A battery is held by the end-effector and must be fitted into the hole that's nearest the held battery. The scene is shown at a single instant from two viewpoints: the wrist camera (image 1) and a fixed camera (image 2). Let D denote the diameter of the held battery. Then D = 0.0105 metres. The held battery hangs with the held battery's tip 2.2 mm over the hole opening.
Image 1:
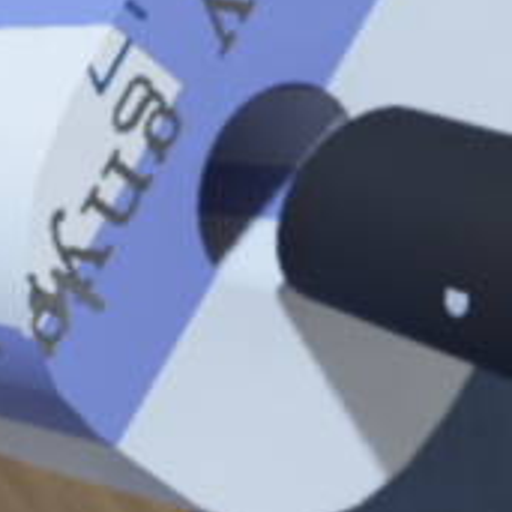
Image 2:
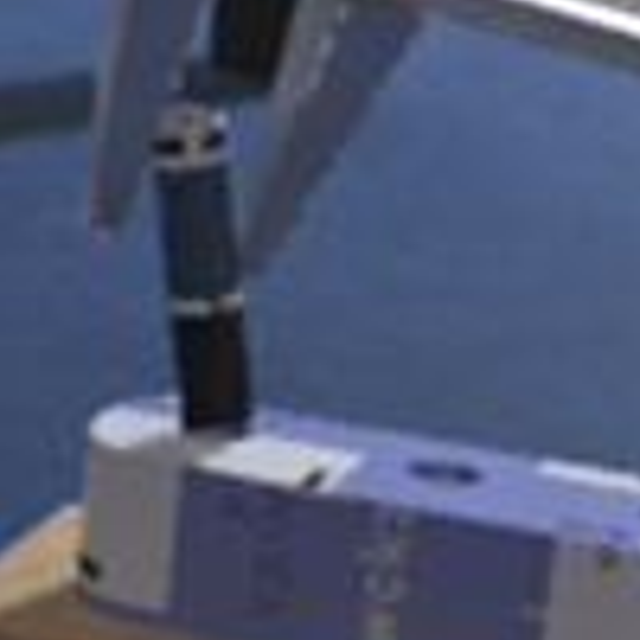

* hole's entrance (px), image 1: (281, 189)
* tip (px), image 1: (355, 203)
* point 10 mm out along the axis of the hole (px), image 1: (464, 203)
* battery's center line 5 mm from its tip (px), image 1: (439, 232)
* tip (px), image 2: (217, 419)
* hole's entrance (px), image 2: (216, 429)
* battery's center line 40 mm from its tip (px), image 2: (187, 144)
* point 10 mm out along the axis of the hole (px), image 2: (223, 361)
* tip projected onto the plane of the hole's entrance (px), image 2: (216, 434)
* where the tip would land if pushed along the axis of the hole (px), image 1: (317, 200)
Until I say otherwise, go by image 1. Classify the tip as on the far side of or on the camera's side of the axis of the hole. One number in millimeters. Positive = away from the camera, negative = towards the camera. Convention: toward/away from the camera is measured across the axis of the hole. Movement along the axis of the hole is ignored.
3
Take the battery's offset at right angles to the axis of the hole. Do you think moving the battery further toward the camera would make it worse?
No
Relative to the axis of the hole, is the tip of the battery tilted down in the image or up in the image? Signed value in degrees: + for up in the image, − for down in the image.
12
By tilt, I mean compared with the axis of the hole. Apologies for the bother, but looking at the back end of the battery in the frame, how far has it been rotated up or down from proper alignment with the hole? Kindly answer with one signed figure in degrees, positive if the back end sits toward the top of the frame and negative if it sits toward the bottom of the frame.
-12°
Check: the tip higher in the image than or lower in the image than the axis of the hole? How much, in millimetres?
0 mm
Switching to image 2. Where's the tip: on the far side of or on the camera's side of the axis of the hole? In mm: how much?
camera's side, 3 mm
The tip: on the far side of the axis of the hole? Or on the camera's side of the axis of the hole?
camera's side
